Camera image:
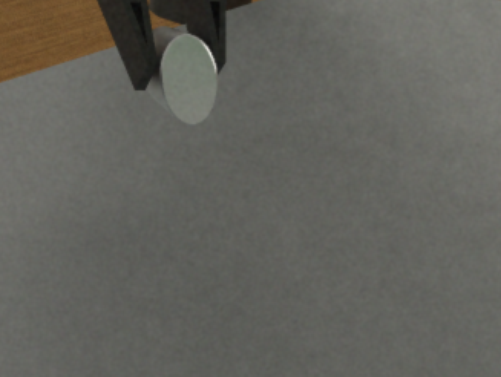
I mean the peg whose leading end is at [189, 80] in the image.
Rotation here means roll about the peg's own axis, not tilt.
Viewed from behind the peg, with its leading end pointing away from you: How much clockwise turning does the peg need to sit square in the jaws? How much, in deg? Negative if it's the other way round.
-8
